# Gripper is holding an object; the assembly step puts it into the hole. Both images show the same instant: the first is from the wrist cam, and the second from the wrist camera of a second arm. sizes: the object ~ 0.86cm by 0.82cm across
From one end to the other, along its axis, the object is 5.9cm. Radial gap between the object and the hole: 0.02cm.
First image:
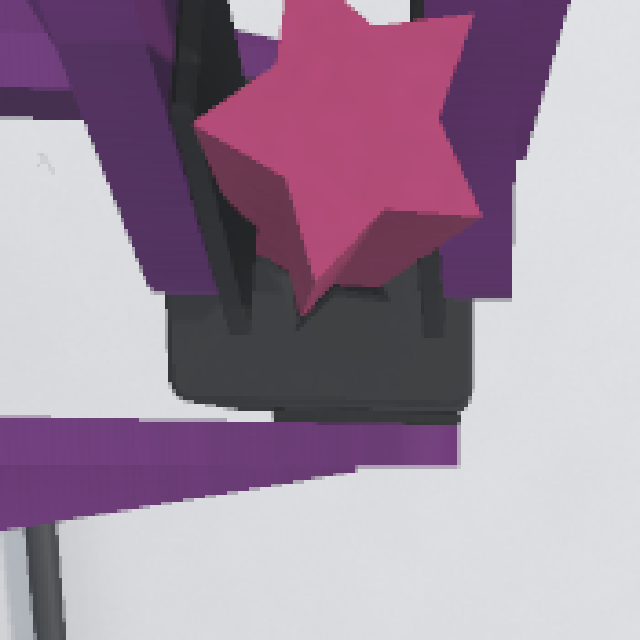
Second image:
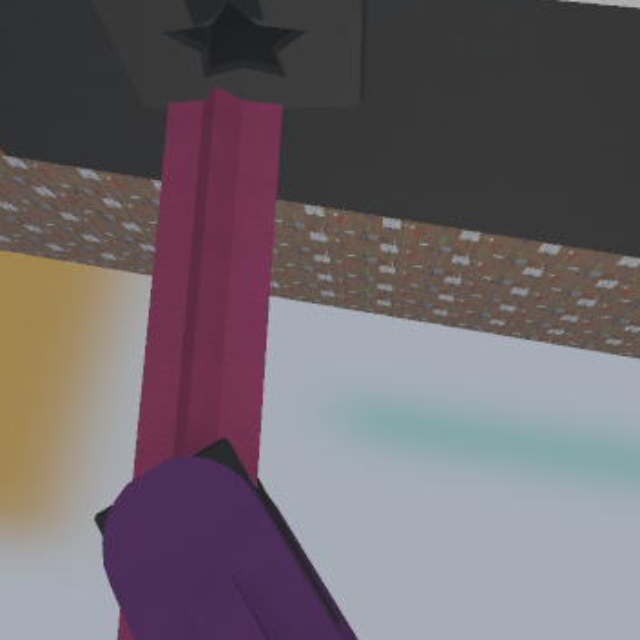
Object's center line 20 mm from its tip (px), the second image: (208, 374)

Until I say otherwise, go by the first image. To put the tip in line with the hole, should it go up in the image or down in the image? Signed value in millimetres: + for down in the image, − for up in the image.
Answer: -0.5

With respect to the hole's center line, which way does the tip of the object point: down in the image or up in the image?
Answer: Up

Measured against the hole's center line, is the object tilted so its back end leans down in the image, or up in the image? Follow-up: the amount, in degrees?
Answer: Down, 3°

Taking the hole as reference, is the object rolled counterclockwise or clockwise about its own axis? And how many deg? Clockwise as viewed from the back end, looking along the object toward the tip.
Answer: Counterclockwise, 3°

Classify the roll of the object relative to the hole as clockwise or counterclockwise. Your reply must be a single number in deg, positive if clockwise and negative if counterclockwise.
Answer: -3
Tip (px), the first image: (317, 244)
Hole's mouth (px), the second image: (237, 45)

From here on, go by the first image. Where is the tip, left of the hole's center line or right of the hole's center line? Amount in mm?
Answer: Right, 0.4 mm

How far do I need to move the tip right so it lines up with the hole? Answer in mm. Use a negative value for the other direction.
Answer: -0.4
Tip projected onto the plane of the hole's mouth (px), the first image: (324, 254)
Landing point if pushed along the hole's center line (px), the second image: (231, 48)
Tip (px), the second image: (229, 111)
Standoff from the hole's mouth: 5.5 mm
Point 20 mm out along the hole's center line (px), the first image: (288, 201)
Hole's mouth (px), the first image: (318, 245)

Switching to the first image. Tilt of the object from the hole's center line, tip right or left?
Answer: Left

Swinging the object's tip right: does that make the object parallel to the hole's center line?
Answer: Yes

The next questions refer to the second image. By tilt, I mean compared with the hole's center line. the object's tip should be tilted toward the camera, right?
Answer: no

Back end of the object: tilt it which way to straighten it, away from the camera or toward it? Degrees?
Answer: Toward the camera, 6°

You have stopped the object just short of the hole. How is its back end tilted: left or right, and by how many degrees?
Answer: Left, 2°

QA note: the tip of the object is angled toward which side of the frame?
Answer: Right
